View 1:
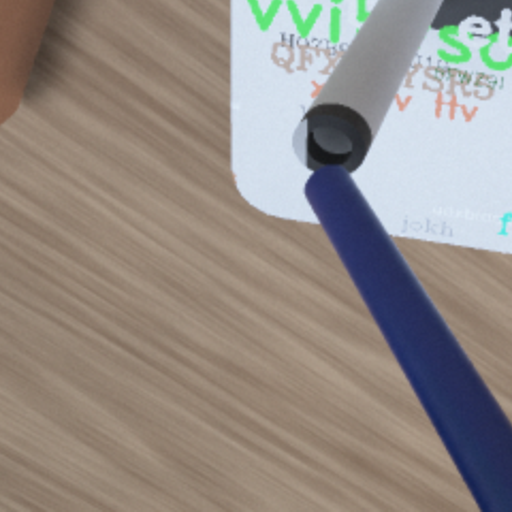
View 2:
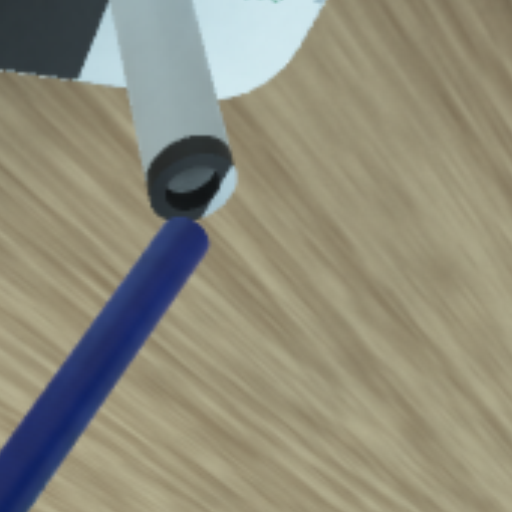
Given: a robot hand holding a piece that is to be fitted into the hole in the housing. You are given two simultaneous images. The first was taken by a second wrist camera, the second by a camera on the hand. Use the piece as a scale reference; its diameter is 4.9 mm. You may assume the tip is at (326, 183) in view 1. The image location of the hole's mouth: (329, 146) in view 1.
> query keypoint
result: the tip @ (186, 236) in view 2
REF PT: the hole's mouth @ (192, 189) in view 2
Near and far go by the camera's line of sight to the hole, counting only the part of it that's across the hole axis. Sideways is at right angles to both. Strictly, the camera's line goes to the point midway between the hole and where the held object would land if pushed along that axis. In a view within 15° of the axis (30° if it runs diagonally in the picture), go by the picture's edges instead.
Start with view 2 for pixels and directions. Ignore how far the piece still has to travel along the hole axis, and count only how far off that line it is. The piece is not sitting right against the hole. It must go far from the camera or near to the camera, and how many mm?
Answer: Far from the camera, by 1.0 mm.
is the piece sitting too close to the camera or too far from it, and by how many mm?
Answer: too close to the camera, 1.0 mm
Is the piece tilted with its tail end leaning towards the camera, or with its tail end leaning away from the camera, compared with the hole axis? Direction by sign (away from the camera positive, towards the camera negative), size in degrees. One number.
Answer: -17
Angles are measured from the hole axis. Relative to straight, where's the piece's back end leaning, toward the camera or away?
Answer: It's leaning toward the camera.
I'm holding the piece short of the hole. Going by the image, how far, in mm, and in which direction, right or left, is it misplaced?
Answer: 1.5 mm, left
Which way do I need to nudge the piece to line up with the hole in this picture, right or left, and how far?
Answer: Right, 1.5 mm
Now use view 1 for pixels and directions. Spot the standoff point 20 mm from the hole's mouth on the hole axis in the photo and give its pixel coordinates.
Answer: (259, 268)
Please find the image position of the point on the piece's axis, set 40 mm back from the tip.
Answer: (495, 463)
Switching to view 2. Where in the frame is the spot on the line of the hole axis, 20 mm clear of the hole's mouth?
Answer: (229, 352)
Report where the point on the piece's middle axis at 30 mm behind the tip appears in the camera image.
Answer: (30, 457)
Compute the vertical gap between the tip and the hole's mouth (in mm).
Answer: 6.4 mm
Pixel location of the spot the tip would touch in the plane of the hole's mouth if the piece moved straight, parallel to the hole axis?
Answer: (175, 187)
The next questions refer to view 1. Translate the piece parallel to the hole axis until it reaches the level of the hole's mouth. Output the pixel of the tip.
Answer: (344, 148)
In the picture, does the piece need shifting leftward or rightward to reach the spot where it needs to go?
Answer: It needs shifting leftward.
